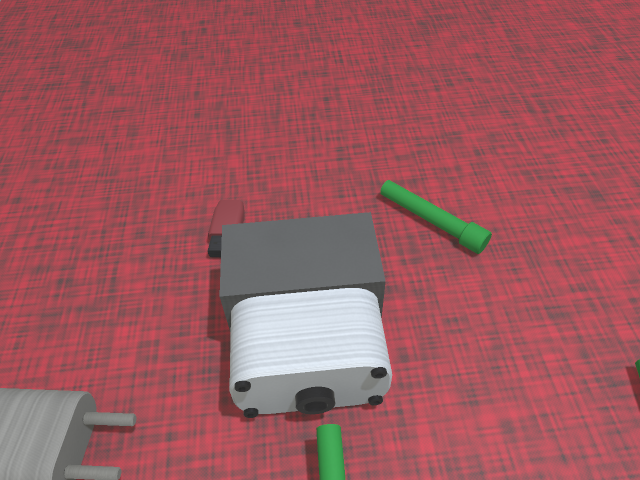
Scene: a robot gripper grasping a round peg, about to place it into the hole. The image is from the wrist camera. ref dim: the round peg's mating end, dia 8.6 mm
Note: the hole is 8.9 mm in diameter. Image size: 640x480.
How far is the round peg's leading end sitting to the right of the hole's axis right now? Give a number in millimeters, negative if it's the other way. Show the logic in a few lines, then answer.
Leading end at (328, 427), hole at (315, 406)
Gap along the axis ≈ 8.2 mm
Pushed straight in, it lands at (326, 405)
Its miss has a component of 10.5 px right
Scale that way ≈ 2.77 px/mm
Offset = 10.5 / 2.77 = 3.8 mm
So: 3.8
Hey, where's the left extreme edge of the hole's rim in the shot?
(303, 407)
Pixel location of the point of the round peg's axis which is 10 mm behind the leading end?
(330, 457)
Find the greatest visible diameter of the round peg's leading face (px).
24 px
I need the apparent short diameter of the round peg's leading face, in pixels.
8 px
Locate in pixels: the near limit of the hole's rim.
(315, 401)
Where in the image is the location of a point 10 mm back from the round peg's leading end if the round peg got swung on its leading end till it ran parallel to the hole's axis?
(331, 457)
